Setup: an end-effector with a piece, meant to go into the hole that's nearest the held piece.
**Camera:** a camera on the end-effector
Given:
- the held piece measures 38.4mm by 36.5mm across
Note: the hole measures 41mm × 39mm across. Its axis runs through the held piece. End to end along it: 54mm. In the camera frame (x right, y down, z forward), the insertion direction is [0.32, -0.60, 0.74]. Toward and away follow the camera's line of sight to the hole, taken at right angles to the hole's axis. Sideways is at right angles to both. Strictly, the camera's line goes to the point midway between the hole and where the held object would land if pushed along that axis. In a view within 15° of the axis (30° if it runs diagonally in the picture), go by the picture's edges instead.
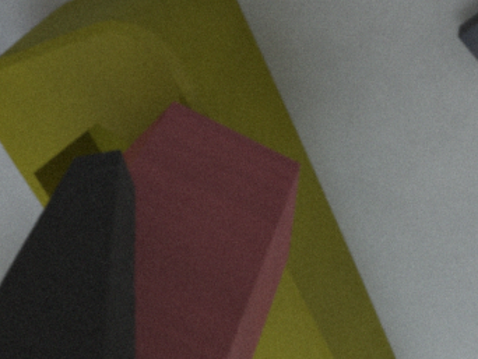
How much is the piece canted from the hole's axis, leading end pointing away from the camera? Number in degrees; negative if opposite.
-1

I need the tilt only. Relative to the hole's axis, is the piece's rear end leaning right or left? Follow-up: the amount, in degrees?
right, 3°

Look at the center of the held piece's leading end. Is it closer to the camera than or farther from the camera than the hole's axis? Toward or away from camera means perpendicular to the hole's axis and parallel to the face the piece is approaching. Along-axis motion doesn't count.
closer

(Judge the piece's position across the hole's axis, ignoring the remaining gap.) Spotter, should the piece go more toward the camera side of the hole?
No

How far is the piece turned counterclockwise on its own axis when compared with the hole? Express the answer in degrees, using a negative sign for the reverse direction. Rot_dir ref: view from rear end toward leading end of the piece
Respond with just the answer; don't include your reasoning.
8

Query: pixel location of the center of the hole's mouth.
(121, 209)

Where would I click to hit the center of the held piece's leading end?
(208, 192)

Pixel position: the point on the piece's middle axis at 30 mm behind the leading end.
(145, 317)

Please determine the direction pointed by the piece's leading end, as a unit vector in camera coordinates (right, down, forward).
[0.28, -0.62, 0.73]

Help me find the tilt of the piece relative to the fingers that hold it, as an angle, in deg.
17°

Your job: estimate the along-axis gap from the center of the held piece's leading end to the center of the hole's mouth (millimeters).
2 mm

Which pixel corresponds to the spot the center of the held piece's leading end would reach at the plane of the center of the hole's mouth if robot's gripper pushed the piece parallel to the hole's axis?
(211, 186)

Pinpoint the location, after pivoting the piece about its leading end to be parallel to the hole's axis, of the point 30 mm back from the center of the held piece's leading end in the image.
(138, 312)
